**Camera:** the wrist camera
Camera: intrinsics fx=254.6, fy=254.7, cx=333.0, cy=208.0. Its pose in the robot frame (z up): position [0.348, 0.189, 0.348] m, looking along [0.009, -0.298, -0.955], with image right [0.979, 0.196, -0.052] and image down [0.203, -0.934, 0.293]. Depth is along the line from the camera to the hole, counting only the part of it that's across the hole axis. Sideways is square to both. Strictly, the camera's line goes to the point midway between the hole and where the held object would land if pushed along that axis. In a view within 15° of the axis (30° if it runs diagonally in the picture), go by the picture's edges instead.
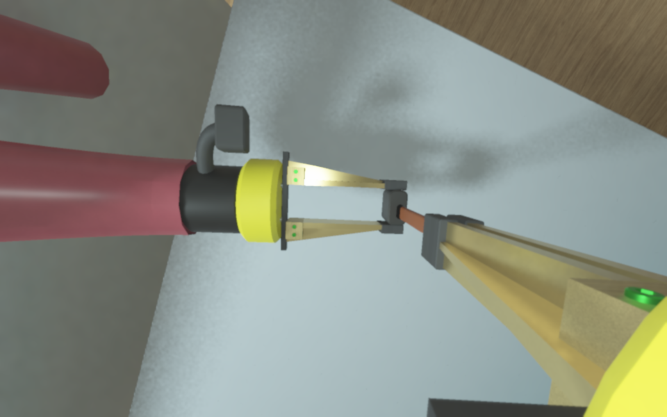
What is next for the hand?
It's lined up and straight, so guide it straight in.

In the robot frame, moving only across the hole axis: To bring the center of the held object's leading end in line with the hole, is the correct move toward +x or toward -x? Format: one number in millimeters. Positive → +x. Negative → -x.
0.0

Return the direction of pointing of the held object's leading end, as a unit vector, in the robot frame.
[0.00, -0.18, -0.98]

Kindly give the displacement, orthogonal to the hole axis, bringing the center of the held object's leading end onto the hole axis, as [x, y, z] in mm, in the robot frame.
[0.0, 0.0, 0.0]

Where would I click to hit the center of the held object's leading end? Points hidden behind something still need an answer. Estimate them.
(401, 212)

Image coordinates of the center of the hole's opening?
(399, 211)

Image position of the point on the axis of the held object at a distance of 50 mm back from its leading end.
(417, 221)

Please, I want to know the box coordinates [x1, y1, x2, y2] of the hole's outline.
[396, 204, 403, 219]

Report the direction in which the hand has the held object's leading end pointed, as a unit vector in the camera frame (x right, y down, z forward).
[0.02, -0.12, 0.99]

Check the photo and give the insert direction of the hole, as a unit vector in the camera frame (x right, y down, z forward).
[0.02, -0.12, 0.99]

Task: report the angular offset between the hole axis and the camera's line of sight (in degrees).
16°

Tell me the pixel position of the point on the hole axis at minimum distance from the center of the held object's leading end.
(401, 212)

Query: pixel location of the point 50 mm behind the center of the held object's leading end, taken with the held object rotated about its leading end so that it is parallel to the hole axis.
(417, 221)

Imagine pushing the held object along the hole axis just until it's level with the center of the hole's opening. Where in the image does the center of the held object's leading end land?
(399, 211)
